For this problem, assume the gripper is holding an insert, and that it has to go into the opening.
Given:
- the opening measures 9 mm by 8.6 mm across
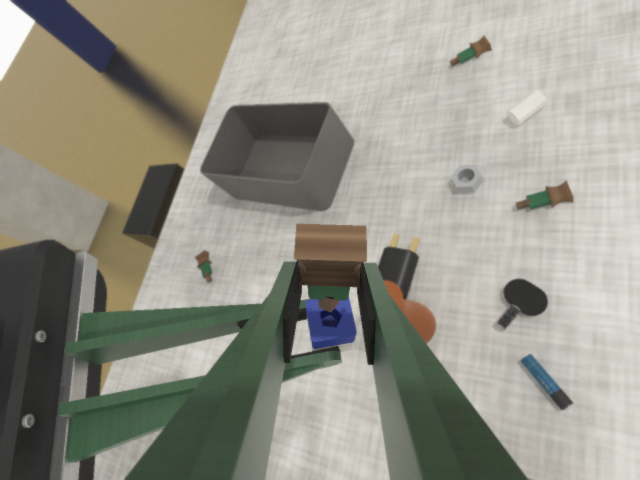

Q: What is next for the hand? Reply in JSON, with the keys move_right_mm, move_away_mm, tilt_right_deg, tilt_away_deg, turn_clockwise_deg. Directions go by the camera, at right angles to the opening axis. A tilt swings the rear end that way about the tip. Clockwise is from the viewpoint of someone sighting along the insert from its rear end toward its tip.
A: {"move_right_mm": 1.3, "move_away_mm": 2.1, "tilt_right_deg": 0, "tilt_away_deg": 0, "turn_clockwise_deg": -12}
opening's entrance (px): (330, 317)
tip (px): (328, 302)
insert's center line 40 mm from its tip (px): (330, 250)
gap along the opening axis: 22.6 mm
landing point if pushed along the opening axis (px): (327, 321)
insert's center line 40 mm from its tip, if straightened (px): (330, 250)
